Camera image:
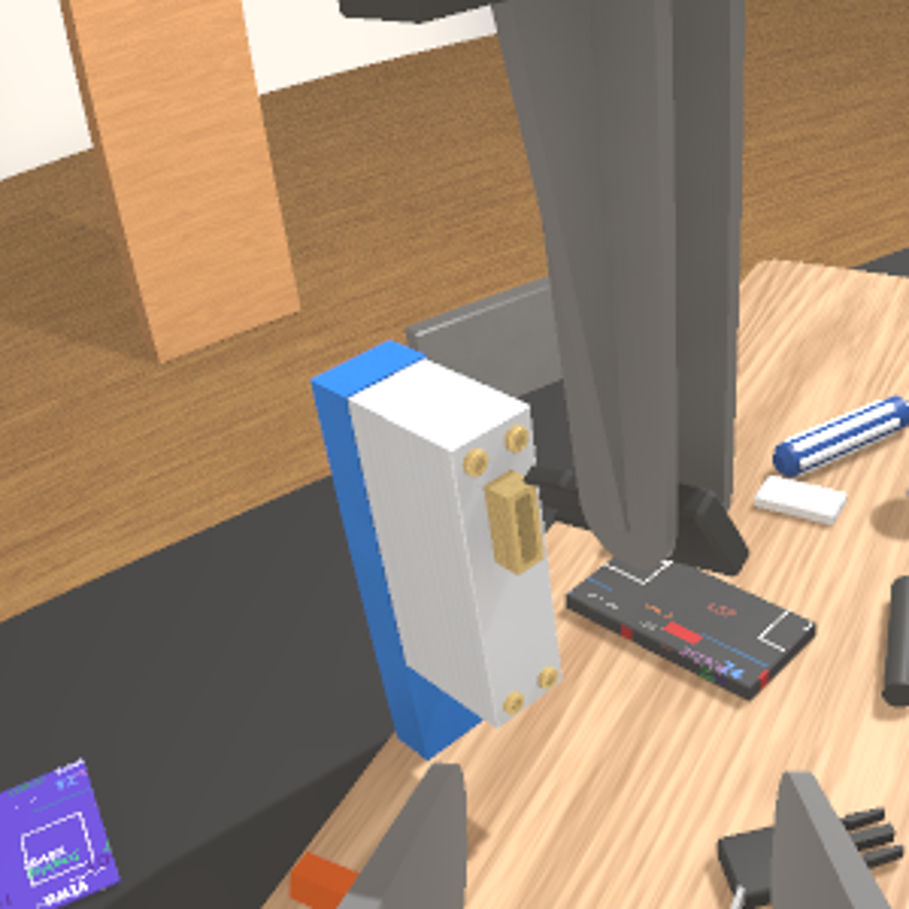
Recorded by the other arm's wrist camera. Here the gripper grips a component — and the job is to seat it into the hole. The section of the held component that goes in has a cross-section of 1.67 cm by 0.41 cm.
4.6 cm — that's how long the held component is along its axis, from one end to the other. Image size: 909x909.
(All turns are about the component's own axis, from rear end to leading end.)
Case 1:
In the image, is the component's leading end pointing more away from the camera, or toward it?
away
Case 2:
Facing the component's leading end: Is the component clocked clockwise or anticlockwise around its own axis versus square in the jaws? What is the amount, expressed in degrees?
clockwise, 25.2°
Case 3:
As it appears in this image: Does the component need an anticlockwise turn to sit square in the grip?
no
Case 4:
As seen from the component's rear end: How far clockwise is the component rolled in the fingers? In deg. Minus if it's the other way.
-25.2
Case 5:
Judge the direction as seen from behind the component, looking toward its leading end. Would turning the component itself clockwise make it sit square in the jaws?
yes
